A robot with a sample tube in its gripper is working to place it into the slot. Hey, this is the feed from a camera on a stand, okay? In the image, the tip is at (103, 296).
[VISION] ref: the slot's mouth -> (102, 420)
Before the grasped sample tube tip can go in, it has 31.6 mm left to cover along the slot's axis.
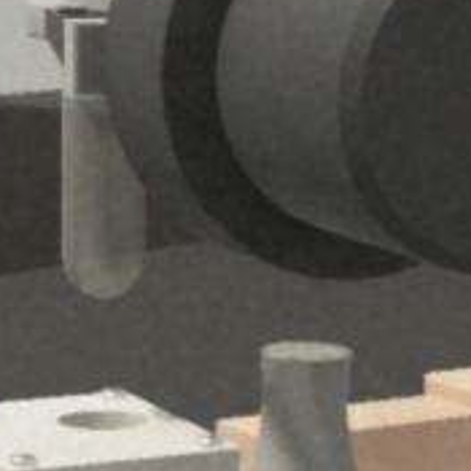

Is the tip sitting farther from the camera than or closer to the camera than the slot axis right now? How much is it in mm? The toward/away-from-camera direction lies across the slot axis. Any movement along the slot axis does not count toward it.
Can't tell exactly from this view: probably between 7.0 mm closer and 6.0 mm farther. I'd look again from closer, or from another side.
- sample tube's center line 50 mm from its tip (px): (104, 95)
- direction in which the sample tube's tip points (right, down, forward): [-0.02, 0.98, 0.19]
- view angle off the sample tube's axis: 80°
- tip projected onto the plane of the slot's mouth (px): (102, 419)
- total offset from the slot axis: 0.2 mm
